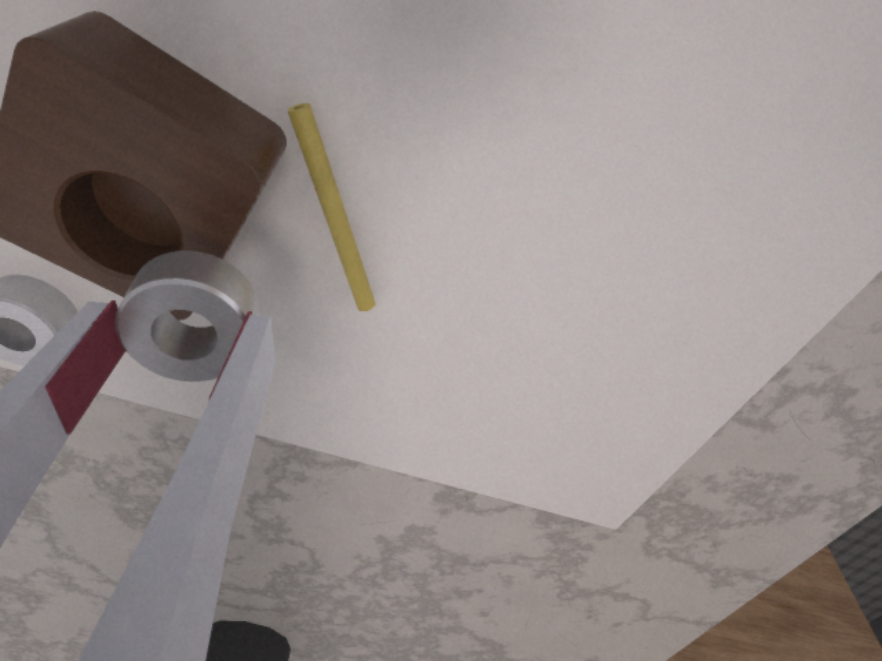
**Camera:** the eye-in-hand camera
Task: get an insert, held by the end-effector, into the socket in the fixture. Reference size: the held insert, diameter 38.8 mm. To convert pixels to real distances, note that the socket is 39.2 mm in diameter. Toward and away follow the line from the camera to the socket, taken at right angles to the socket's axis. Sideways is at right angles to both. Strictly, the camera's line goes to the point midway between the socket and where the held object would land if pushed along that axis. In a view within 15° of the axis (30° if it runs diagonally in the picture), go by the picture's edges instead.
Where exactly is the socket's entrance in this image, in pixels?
(119, 229)
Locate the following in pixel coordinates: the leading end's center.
(196, 303)
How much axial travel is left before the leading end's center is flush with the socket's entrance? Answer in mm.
20 mm
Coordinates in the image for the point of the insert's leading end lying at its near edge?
(228, 262)
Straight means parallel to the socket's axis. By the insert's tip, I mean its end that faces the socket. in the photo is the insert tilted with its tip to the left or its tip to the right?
left
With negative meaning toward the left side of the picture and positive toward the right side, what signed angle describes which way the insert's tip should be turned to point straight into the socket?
+5°
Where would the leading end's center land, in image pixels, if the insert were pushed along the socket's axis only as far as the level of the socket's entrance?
(217, 269)
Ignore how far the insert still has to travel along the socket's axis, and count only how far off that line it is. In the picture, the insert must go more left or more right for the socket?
More left
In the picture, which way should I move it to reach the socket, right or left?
left
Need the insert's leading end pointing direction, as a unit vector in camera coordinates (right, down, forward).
[-0.12, -0.58, 0.80]
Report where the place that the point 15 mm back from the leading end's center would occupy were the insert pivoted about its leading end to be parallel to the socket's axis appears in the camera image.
(179, 332)
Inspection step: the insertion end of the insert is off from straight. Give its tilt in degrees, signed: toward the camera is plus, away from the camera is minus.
-8°
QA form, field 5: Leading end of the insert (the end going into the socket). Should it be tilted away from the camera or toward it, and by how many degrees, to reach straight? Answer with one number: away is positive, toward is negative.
-8°
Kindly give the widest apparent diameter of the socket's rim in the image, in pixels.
131 px
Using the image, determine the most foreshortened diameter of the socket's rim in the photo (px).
89 px
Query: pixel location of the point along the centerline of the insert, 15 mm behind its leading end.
(186, 330)
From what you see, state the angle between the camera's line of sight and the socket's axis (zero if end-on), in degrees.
41°
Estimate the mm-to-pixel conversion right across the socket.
3.4
